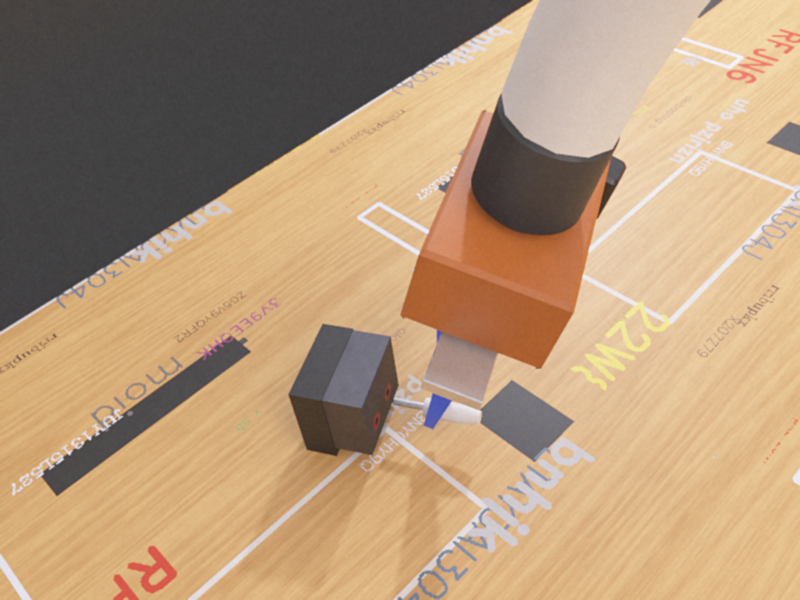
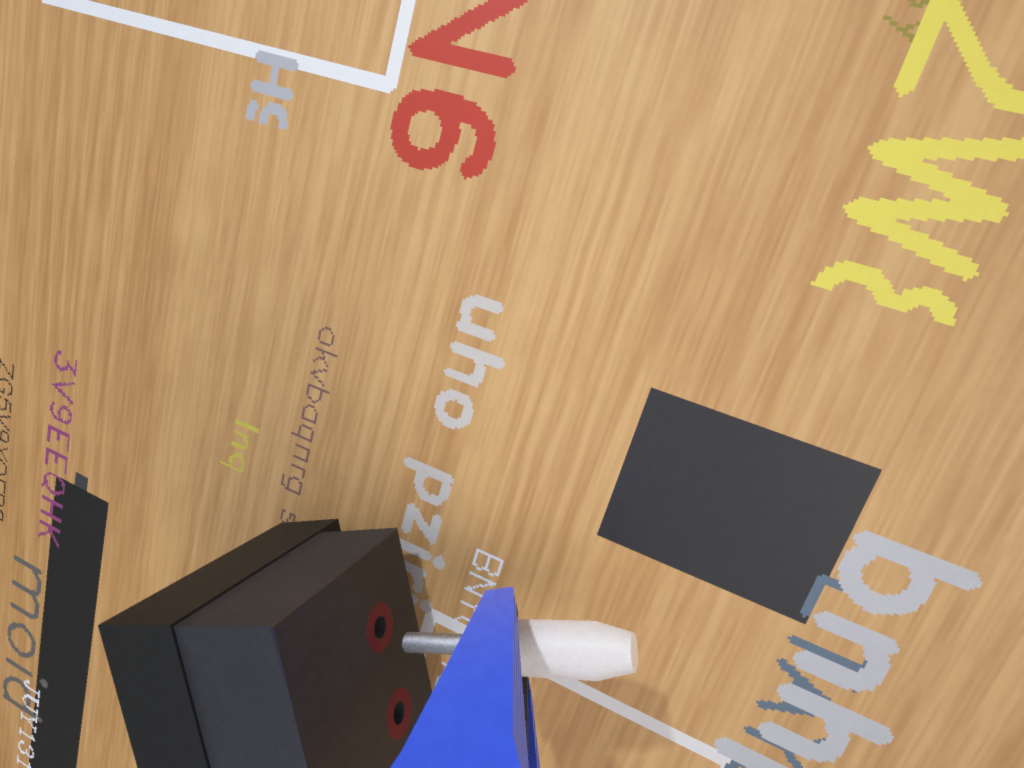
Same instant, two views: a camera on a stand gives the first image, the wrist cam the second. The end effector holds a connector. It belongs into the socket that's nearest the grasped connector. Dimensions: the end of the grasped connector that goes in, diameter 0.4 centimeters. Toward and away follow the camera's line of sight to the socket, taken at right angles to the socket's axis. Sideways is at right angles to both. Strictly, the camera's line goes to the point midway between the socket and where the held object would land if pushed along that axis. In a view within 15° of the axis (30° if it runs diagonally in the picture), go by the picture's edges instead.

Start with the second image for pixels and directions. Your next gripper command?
Move the connector 2.8 mm toward the top of the picture and 3.3 mm toward the viewer. Then guide it straight in.

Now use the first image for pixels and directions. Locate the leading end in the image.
[393, 400]

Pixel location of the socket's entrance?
[387, 392]

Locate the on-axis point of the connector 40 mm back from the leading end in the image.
[465, 414]

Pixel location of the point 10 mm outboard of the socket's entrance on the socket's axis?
[405, 395]

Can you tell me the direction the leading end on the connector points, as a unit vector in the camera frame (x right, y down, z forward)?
[-0.94, -0.14, 0.30]

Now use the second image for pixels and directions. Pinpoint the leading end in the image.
[405, 642]

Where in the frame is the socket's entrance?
[380, 627]

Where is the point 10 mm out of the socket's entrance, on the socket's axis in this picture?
[422, 627]

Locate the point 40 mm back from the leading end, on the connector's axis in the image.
[592, 650]

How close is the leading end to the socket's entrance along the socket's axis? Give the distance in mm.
4.3 mm

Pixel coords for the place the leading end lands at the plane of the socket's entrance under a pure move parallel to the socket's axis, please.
[387, 641]

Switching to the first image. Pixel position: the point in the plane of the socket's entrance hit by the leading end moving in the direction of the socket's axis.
[385, 399]
